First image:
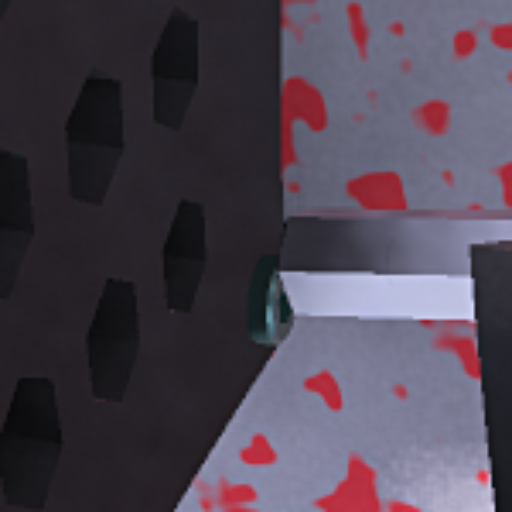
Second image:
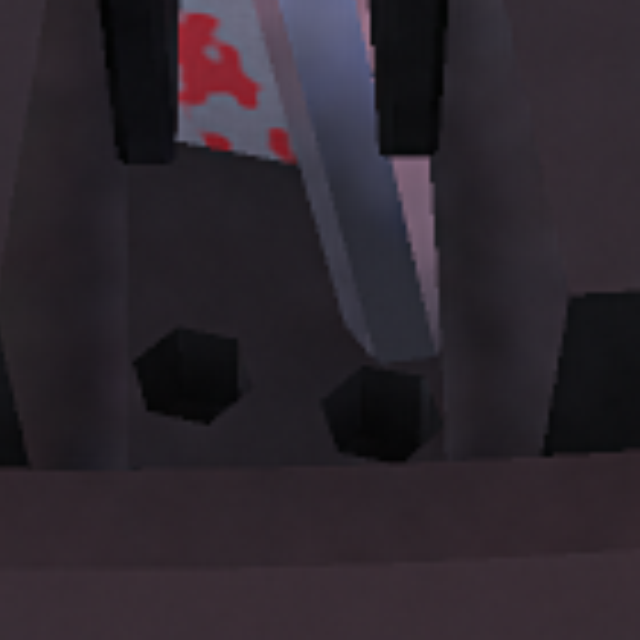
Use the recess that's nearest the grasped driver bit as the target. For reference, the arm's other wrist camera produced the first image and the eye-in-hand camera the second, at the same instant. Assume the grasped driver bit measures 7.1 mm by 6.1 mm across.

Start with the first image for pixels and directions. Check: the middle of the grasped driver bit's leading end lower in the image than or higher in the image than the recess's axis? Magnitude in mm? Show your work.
Tip at (297, 260), recess at (185, 256)
Gap along the axis ≈ 6.9 mm
Pushed straight in, it lands at (200, 247)
Its miss has a component of 10.4 px up in the image
Scale that way ≈ 16.02 px/mm
Offset = 10.4 / 16.02 = 0.6 mm
Answer: Higher, 0.6 mm
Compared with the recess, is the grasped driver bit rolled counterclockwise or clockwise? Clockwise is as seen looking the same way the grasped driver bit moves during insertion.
Counterclockwise
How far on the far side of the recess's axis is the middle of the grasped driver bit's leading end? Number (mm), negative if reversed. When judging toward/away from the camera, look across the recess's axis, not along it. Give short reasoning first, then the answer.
The first image: tip at (297, 260), recess at (185, 256)
The second image: tip at (404, 321), recess at (381, 414)
Let g be the gap along the axis, d the offset away from the first image's camera, and s the offset downward in the first image
s ≈ -0.6 mm
In the first image it looks 7.3 mm out along the axis: 0.93 g + 0.37 d = 7.3
In the second image it looks 1.0 mm across the axis (right is positive): 0.61 d + 0.79 s = 1.0
Solving: g = 6.9 mm, d = 2.4 mm
Answer: 2.4
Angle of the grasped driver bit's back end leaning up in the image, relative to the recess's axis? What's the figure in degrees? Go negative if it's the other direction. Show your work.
Tip at (297, 260)
10 mm back along its center line: (439, 263)
If it were straight, that would be at (445, 279)
The difference has a component of 14.6 px up in the image
At about 16.32 px/mm, that's 14.6 / 16.32 = 0.9 mm
Its back end leans asin(0.9 / 10) = 5° that way, so its tip points down in the image
Answer: 5
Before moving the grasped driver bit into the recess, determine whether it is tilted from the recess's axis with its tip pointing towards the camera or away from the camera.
Away
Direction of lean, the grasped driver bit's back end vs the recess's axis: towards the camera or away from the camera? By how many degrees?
Towards, 9°
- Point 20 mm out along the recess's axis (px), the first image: (485, 295)
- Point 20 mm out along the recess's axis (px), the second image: (394, 216)
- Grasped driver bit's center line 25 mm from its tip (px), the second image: (341, 62)
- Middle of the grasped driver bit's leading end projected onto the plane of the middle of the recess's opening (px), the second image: (399, 383)
